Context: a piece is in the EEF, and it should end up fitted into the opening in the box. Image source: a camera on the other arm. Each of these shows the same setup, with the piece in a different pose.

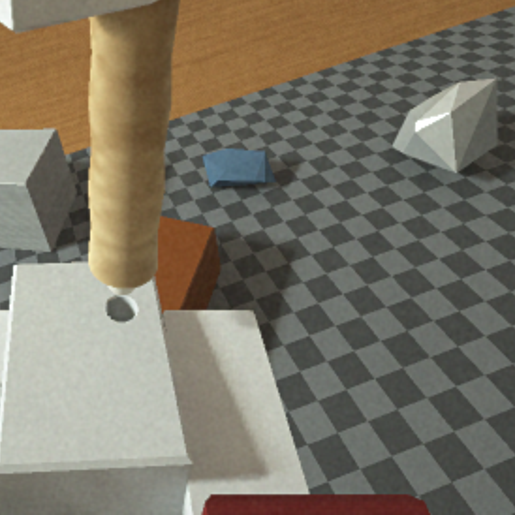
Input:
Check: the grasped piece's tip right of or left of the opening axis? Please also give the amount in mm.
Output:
0.0 mm

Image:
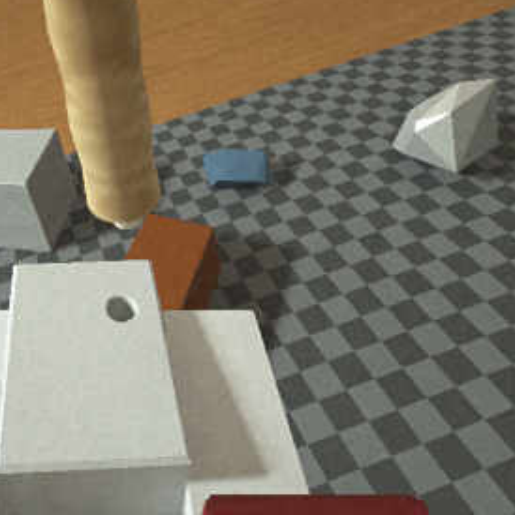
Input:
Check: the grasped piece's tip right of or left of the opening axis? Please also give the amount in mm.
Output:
right, 0.3 mm

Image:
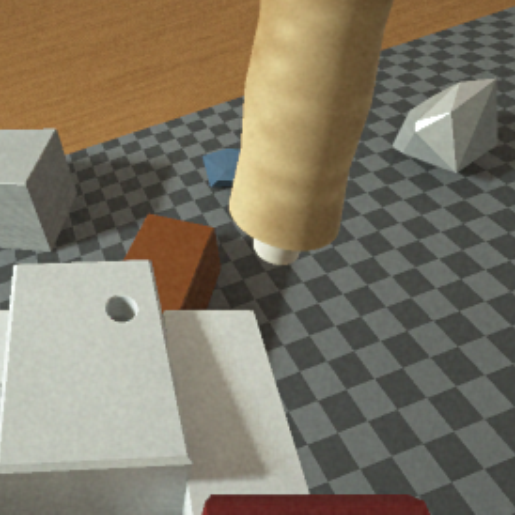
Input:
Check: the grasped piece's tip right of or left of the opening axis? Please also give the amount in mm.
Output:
right, 17.0 mm

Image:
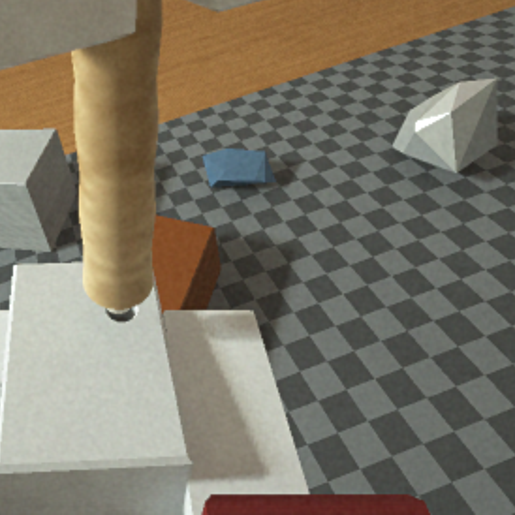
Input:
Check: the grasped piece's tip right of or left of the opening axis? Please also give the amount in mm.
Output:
left, 0.5 mm
